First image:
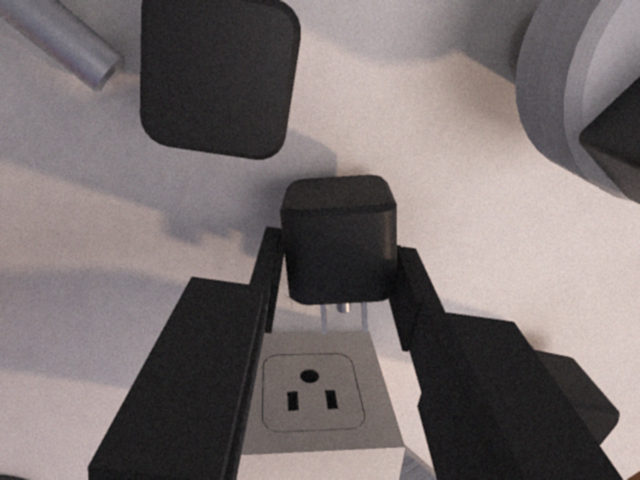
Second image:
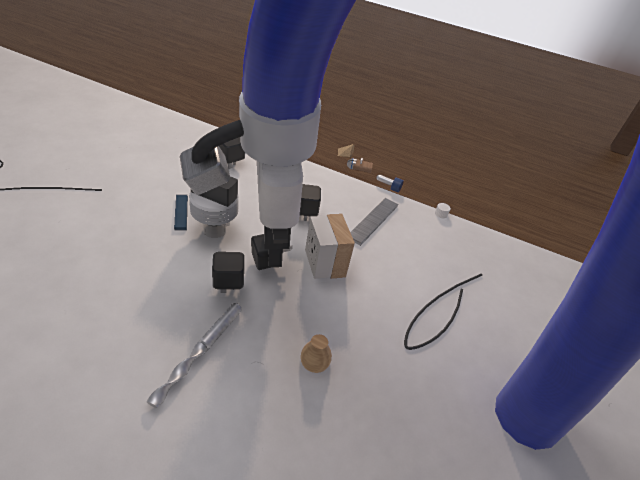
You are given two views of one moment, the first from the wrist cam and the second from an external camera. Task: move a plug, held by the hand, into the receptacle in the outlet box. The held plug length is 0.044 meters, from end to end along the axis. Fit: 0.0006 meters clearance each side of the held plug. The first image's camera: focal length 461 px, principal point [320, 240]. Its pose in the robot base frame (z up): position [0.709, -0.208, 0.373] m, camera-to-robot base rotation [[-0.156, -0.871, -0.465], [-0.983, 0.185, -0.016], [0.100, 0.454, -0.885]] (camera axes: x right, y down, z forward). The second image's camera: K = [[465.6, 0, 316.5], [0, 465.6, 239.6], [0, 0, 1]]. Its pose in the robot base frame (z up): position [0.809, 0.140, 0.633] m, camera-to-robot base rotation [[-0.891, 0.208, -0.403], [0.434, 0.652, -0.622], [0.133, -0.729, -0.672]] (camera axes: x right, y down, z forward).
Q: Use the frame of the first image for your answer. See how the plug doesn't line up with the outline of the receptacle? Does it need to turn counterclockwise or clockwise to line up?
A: counterclockwise

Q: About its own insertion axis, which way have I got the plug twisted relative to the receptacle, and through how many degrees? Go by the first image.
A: Clockwise, through 7 degrees.

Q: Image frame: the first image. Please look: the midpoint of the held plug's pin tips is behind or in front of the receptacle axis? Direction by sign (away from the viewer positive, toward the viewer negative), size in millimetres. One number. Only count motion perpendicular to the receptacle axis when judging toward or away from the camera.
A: 7.4

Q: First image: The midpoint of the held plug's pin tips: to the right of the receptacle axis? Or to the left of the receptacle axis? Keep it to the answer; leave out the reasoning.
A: right

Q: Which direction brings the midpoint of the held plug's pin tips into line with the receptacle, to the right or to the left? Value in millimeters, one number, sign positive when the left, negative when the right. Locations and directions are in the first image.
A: 9.2

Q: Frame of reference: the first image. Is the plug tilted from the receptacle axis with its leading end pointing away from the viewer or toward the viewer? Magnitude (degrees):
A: toward, 3°

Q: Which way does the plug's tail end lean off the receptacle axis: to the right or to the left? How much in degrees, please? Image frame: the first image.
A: left, 7°

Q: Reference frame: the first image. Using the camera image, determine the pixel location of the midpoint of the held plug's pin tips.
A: [344, 319]

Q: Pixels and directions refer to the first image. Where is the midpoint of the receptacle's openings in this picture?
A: [310, 388]

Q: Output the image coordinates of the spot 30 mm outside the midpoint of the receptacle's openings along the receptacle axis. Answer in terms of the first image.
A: [315, 316]

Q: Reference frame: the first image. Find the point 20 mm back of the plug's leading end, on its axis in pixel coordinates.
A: [341, 265]

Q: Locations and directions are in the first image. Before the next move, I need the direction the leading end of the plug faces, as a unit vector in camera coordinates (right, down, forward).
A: [0.07, 0.92, 0.39]

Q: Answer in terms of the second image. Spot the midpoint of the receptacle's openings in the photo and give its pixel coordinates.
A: [312, 246]

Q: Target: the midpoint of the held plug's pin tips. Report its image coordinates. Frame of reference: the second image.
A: [290, 245]

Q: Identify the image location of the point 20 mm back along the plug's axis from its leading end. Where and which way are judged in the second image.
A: [274, 249]

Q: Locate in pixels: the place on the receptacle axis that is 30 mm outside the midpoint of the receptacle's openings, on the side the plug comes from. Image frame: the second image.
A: [287, 248]

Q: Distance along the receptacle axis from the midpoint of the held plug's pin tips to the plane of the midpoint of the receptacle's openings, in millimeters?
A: 24.2 mm

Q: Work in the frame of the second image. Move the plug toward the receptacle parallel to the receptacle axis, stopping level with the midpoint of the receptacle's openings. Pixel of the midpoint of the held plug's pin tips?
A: [310, 244]

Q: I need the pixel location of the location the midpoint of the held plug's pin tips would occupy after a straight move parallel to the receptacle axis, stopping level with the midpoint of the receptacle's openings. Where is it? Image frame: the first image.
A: [338, 375]
